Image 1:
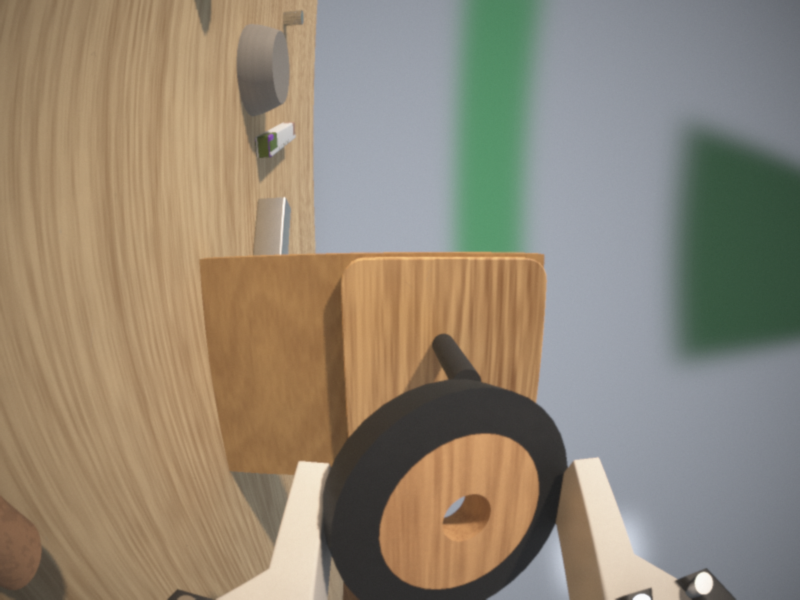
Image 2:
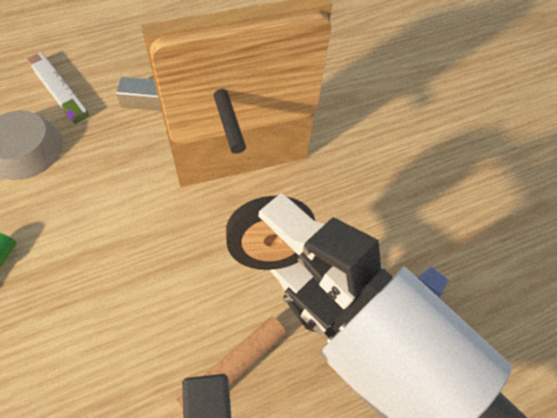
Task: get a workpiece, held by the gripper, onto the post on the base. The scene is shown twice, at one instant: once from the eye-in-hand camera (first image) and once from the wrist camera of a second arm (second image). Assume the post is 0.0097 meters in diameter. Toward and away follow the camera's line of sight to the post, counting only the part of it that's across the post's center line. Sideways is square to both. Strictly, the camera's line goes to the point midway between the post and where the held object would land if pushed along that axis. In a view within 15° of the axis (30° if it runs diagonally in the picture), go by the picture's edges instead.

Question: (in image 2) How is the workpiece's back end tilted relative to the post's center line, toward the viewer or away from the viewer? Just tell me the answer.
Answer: Toward

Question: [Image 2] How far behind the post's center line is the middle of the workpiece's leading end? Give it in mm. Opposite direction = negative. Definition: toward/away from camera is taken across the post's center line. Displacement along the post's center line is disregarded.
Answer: 16.5

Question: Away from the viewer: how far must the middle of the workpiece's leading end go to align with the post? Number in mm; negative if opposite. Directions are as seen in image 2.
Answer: -16.5

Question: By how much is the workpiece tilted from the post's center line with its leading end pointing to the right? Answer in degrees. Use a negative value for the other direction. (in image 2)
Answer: 7

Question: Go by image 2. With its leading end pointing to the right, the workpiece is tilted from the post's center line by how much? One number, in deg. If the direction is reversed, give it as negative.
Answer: 7

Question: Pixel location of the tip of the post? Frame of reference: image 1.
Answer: (467, 383)

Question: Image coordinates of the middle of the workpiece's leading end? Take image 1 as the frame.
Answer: (443, 497)

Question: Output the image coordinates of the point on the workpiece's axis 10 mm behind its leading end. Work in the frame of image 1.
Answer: (467, 518)

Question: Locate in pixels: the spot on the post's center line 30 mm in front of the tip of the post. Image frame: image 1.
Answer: (493, 427)

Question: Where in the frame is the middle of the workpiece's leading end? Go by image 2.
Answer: (270, 227)

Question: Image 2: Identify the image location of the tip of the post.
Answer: (238, 148)

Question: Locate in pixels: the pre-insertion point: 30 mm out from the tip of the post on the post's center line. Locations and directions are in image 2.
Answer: (252, 190)

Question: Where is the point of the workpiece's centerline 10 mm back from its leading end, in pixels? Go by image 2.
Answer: (272, 240)

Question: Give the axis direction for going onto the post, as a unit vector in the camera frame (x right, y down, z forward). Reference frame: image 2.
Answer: [-0.29, -0.84, 0.46]

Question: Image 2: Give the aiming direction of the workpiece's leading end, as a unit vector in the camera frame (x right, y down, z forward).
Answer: [-0.12, -0.68, 0.72]

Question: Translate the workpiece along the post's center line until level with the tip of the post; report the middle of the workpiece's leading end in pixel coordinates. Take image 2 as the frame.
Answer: (248, 161)

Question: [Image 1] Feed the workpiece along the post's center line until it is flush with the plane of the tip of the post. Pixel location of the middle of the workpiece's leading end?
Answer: (418, 403)

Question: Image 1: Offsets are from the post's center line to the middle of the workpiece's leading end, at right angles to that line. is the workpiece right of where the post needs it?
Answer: no
